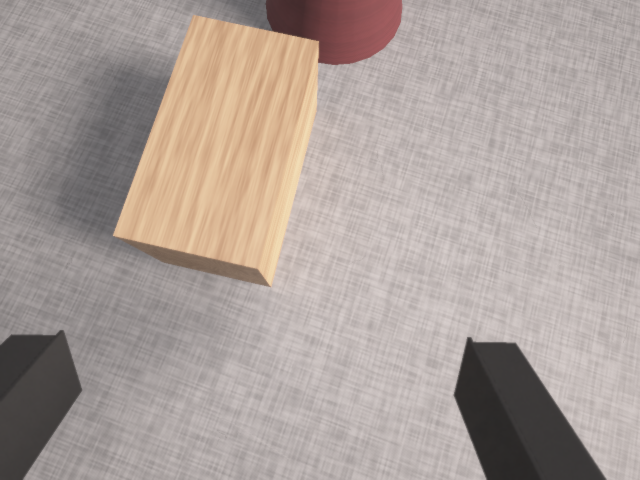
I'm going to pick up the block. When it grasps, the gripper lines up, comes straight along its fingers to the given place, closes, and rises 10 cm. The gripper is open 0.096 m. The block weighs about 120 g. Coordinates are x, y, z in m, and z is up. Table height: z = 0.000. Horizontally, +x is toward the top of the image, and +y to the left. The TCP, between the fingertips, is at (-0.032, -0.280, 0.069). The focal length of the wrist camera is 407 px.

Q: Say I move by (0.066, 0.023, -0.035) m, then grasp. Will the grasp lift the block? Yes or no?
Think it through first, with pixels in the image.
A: Open fingertips: (89, 168) and (349, 174)
Their height above the table: 0.034 m
Way in: clear.
The fingers overlap it by 0.025 m from their tips.
Width at the pads: 0.054 m
Once gripped, the pads press on it about 10° from head-on.
Weight: about 120 g
Center of mass: (234, 160)
The pads can hold that.
Answer: Yes

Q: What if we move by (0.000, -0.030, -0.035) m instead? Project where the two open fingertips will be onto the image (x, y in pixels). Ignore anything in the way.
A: (225, 355) and (510, 360)
